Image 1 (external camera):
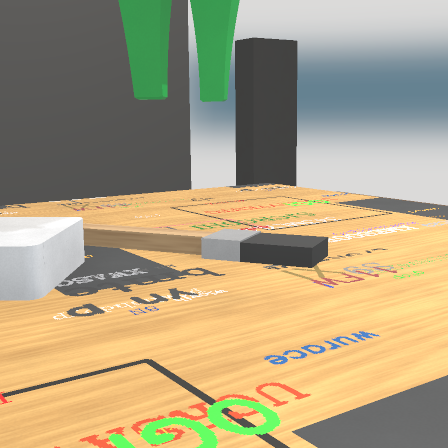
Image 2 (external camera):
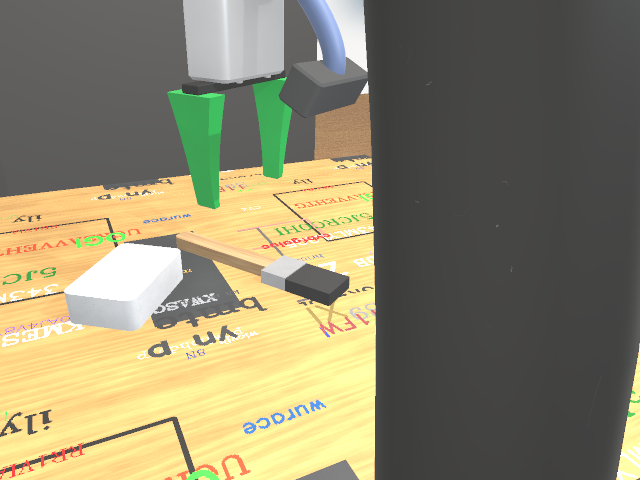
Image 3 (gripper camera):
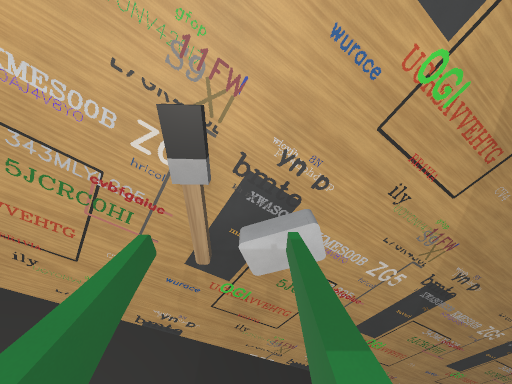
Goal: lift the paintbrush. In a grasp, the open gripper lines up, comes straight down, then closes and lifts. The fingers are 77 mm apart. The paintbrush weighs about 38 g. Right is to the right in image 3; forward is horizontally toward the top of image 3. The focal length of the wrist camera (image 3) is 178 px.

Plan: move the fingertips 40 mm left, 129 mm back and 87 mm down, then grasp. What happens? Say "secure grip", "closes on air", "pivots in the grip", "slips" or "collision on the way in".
closes on air
